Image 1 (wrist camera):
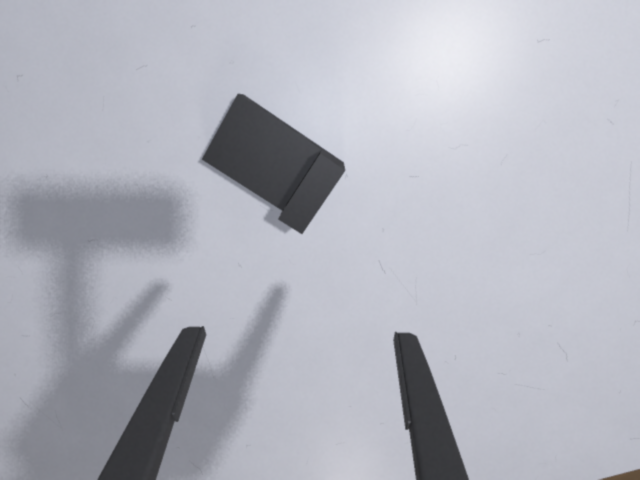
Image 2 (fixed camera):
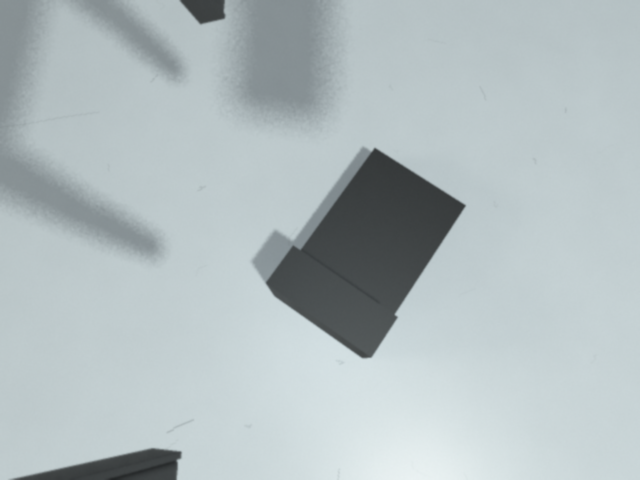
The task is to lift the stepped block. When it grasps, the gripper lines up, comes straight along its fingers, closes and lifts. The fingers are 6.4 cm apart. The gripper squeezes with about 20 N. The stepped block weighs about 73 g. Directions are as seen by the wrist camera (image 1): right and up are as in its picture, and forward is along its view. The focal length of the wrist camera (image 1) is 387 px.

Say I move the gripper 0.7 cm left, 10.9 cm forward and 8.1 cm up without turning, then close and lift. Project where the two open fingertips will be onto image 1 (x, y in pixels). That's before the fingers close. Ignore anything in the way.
[246, 159] and [349, 160]

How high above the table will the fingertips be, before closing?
2.2 cm

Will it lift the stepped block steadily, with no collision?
Yes

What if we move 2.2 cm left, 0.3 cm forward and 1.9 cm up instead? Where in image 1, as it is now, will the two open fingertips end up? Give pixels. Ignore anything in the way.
[144, 272] and [327, 277]

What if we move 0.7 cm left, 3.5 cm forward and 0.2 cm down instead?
[213, 317] and [362, 321]
